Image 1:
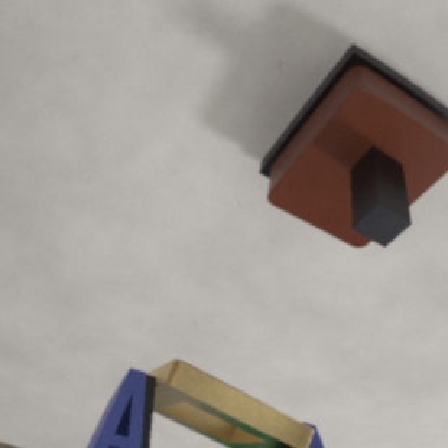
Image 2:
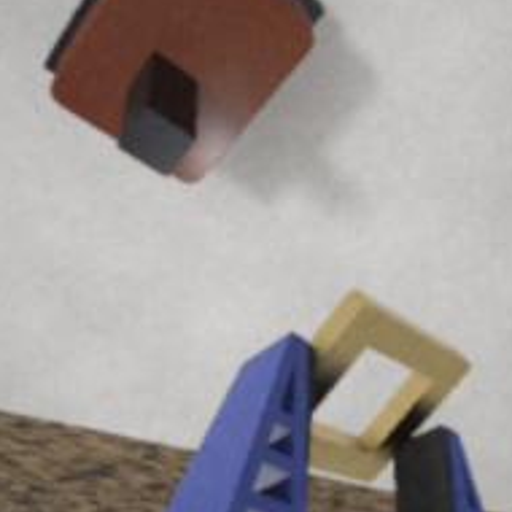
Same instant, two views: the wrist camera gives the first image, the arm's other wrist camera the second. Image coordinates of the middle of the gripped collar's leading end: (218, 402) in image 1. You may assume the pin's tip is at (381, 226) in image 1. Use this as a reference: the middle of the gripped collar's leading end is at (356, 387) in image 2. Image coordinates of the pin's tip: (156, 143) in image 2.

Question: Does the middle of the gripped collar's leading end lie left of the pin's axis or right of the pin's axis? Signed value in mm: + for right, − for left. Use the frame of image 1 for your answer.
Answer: -43
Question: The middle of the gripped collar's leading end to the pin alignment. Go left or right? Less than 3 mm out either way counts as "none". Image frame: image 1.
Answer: Right
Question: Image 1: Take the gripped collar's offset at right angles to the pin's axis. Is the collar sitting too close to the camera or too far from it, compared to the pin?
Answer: Too close
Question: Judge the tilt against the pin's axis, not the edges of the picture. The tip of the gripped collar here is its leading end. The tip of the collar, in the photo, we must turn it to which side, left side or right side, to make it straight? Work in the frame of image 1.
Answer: left
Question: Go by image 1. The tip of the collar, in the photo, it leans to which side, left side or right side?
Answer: right
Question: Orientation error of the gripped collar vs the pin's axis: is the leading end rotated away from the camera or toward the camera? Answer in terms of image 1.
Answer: Toward
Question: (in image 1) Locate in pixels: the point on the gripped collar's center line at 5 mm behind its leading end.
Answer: (210, 421)
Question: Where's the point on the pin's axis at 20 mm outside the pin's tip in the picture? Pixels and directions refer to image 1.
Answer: (385, 270)
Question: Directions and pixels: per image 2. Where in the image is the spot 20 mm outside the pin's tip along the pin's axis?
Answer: (151, 187)
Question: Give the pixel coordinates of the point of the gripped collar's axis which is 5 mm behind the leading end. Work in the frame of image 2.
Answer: (367, 402)
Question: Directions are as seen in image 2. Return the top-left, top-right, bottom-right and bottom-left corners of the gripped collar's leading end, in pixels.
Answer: (351, 285), (459, 349), (359, 465), (237, 430)
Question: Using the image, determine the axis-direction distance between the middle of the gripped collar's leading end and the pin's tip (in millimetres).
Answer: 74
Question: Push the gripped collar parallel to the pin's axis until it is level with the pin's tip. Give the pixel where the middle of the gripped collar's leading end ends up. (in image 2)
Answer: (317, 187)
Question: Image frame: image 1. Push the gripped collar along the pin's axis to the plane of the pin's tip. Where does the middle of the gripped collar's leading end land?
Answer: (251, 201)
